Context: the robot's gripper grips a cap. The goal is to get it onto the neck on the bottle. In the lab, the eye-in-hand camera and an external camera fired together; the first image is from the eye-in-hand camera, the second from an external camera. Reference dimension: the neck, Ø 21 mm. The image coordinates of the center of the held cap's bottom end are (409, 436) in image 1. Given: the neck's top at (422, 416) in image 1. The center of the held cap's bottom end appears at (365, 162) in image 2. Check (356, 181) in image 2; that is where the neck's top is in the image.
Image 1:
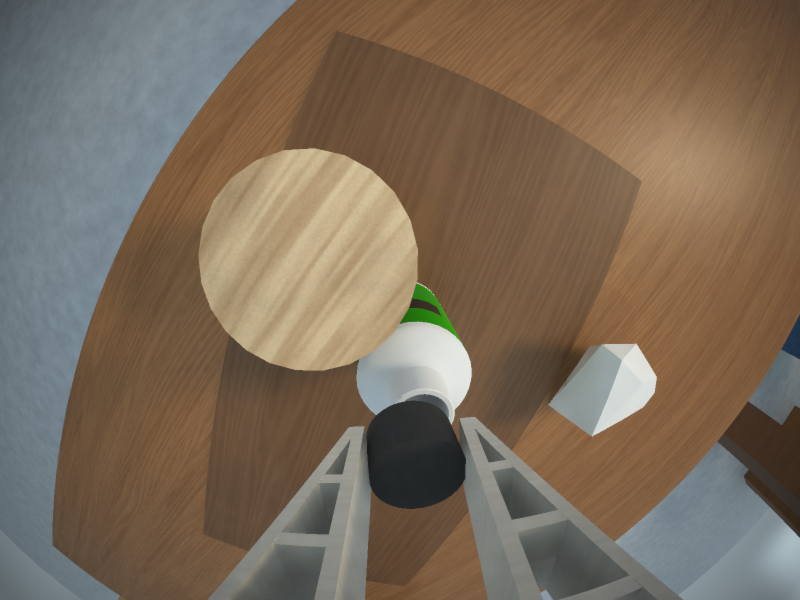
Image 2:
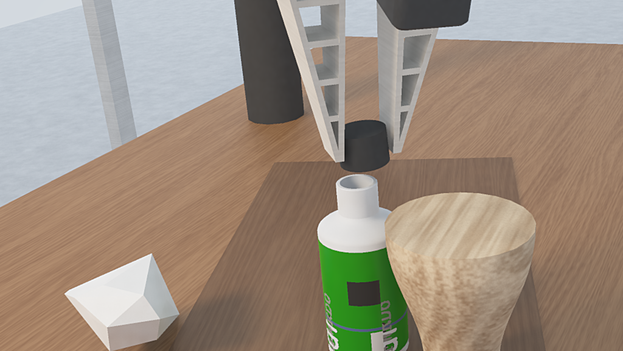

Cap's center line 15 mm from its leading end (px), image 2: (361, 134)
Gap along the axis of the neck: 10.1 mm

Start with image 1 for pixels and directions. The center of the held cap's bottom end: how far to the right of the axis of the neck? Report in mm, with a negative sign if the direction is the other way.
-5.0

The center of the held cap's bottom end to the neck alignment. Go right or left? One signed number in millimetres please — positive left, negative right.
-5.0
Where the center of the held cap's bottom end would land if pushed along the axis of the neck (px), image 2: (366, 180)
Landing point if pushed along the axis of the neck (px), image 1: (406, 416)

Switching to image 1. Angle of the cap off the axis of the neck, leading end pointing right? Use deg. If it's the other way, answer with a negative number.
-4

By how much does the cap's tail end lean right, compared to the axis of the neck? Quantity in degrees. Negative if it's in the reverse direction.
4
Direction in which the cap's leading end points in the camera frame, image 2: [0.15, 0.90, 0.40]

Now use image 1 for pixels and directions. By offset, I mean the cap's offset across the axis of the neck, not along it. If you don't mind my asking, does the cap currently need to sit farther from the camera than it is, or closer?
farther

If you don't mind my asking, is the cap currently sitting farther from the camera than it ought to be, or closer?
closer

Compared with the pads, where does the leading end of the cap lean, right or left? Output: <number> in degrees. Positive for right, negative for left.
-6
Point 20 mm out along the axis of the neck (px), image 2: (353, 145)
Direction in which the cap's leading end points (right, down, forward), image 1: [-0.12, -0.25, 0.96]

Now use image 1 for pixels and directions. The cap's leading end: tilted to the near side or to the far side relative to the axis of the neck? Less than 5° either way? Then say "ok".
ok

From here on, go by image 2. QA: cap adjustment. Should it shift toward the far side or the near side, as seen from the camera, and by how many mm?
Near side, 0.9 mm

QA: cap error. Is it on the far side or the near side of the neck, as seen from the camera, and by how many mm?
Far side, 0.9 mm

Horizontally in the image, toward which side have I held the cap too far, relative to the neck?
The right.

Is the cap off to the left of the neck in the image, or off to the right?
It's off to the right.
